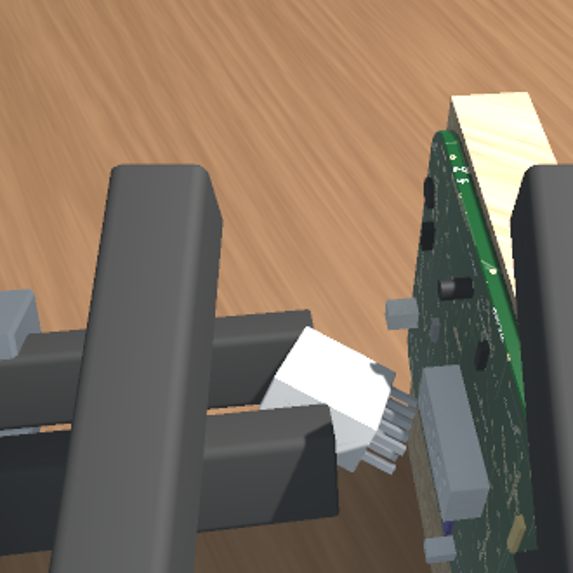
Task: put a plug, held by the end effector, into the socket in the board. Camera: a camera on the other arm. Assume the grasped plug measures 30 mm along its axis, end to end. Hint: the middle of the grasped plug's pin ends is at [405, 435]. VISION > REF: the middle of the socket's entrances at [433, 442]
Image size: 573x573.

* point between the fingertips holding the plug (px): [323, 400]
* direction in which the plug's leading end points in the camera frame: [0.89, 0.46, -0.03]
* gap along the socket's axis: 6.4 mm
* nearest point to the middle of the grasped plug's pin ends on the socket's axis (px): [404, 445]
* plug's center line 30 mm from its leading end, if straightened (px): [264, 450]
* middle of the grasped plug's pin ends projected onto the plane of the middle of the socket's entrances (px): [435, 432]
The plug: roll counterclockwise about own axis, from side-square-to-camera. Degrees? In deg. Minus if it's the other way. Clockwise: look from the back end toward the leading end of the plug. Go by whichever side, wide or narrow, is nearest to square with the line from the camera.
-30
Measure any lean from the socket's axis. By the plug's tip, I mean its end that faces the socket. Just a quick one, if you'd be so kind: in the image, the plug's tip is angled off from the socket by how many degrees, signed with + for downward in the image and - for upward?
+33°
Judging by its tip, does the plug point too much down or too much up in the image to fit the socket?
down
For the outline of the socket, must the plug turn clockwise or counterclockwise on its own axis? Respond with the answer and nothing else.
clockwise
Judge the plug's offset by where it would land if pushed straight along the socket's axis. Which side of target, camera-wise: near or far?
Near.
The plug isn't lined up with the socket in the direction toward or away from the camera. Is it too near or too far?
Too near
